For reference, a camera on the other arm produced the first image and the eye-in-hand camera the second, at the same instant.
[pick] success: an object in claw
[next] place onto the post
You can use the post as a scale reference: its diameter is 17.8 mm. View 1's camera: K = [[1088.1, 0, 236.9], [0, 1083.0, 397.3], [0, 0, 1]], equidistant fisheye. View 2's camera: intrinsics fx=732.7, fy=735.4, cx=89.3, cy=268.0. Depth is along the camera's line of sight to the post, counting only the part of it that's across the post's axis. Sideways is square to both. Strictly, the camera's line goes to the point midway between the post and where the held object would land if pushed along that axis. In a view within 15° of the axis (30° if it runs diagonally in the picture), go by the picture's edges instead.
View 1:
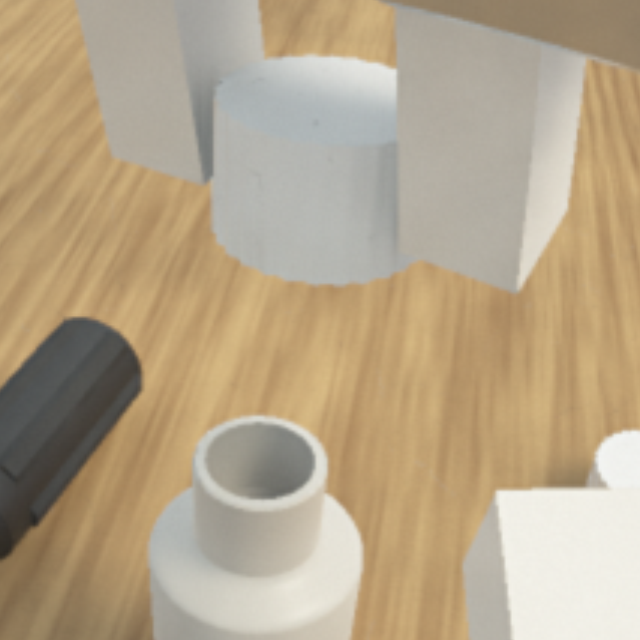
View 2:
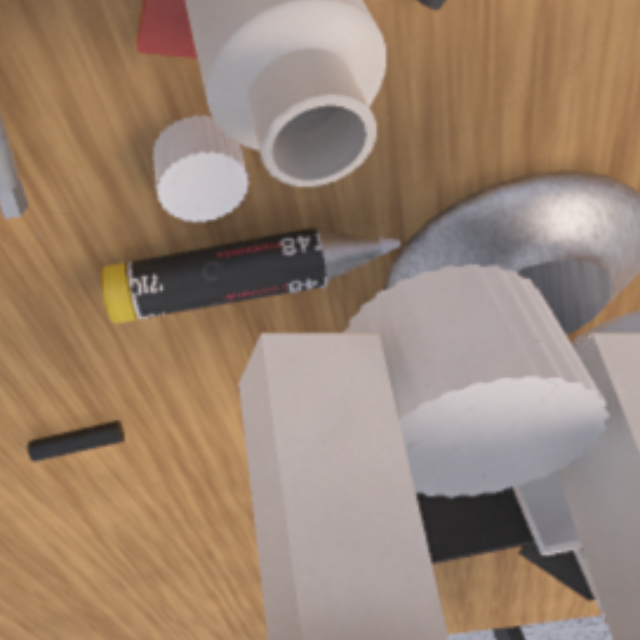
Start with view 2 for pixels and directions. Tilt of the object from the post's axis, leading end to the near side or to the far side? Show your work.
Leading end at (438, 332)
10 mm back along its center line: (469, 401)
If it were straight, that would be at (469, 403)
The difference has a component of 1.8 px to the near side
At about 4.49 px/mm, that's 1.8 / 4.49 = 0.4 mm
Its tail end leans asin(0.4 / 10) = 2° that way, so its leading end points to the far side
=> far side
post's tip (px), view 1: (260, 459)
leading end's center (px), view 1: (320, 226)
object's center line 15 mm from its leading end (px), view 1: (329, 99)
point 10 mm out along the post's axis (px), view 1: (263, 403)
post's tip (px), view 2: (318, 144)
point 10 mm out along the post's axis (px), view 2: (334, 186)
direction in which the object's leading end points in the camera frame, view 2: [0.00, -0.70, 0.71]
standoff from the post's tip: 37.9 mm
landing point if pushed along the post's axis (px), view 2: (355, 141)
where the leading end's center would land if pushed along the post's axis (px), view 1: (299, 474)
